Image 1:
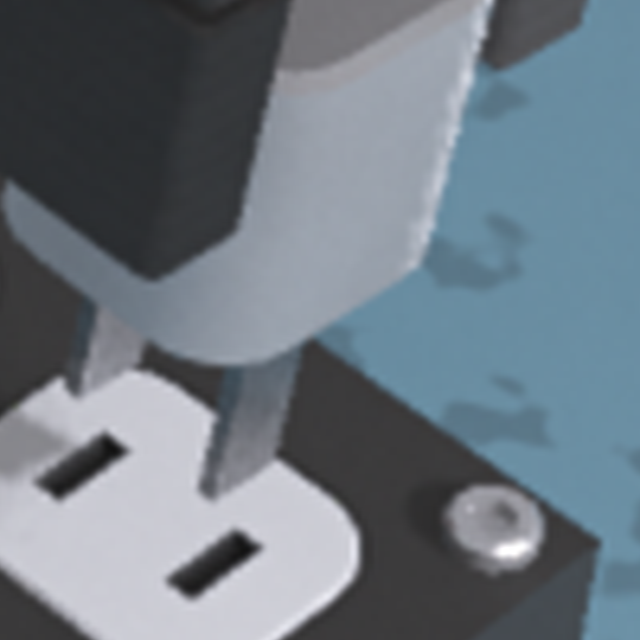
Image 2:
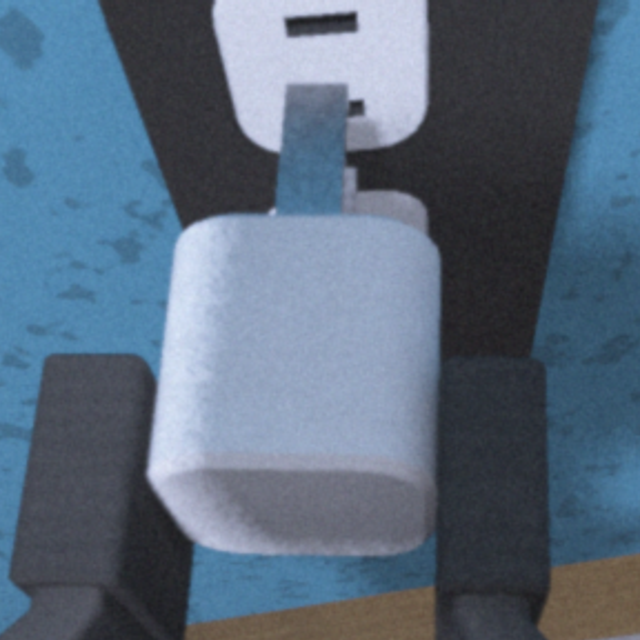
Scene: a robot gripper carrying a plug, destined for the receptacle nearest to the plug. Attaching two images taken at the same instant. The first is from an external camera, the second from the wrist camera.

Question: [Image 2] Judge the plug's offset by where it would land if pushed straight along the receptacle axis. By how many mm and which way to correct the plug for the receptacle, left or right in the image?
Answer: 1 mm right

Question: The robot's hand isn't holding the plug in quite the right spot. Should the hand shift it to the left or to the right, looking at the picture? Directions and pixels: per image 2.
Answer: It should shift it to the right.

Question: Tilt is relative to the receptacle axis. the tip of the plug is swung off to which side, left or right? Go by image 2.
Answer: right

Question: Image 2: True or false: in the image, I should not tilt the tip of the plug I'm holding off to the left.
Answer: False

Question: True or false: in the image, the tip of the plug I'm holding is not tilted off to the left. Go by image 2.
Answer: True
